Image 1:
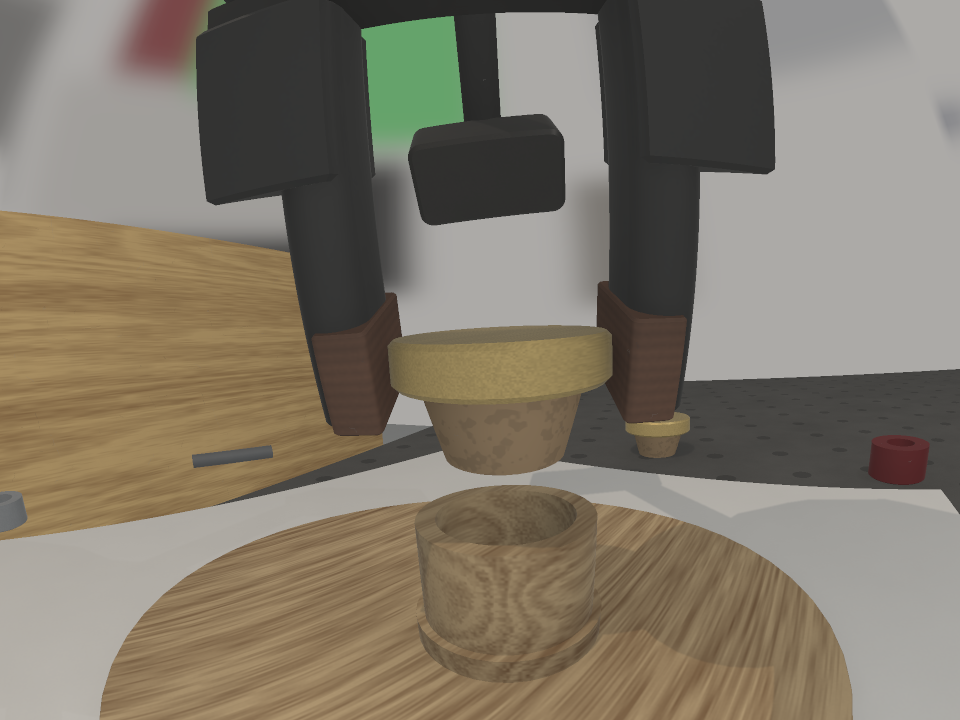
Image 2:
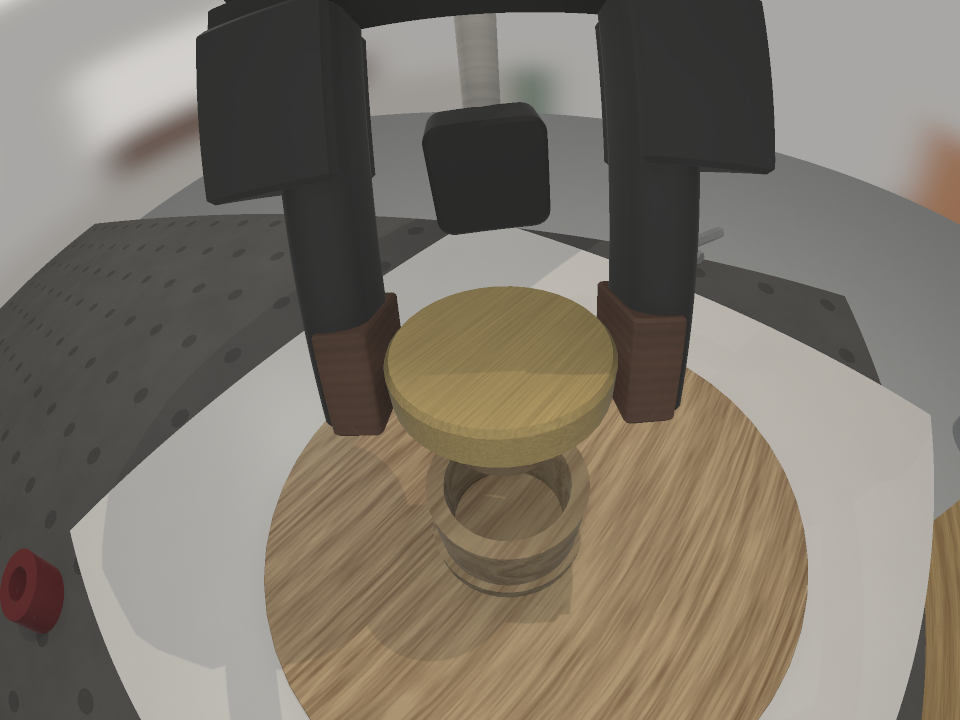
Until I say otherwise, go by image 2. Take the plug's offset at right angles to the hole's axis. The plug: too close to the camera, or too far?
Too far

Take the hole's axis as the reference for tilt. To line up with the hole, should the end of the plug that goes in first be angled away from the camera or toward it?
away

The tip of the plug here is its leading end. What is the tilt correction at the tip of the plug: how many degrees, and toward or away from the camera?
6° away from the camera
